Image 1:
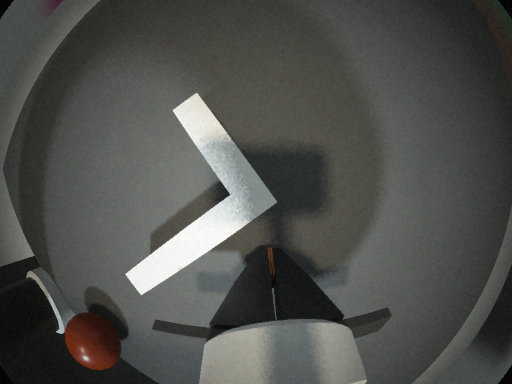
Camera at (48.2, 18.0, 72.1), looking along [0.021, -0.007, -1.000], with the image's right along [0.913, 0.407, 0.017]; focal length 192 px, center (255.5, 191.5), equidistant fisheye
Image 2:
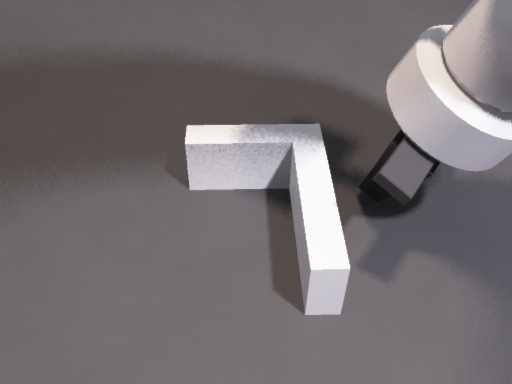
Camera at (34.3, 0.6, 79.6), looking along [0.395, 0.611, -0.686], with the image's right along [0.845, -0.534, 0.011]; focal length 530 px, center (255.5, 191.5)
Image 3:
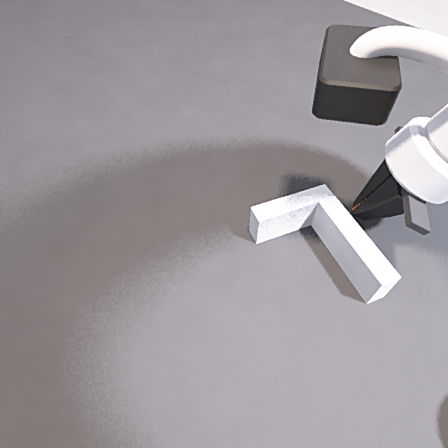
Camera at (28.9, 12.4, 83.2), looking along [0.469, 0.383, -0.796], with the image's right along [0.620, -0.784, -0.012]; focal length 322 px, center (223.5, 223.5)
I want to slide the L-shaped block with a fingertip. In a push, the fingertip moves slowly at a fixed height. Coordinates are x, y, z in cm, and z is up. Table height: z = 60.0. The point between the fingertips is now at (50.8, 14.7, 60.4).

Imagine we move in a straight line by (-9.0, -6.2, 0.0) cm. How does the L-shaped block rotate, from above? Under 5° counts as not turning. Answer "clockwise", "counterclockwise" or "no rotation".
clockwise
